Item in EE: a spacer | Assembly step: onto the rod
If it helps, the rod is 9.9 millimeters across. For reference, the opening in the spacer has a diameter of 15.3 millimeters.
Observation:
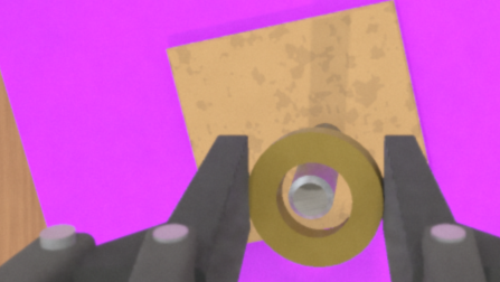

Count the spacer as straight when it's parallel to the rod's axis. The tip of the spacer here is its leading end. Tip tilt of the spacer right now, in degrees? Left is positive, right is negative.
-7°

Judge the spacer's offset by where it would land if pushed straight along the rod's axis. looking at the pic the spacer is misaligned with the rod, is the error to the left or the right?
to the right

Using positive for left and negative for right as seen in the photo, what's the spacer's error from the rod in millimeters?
-1 mm

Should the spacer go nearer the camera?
No
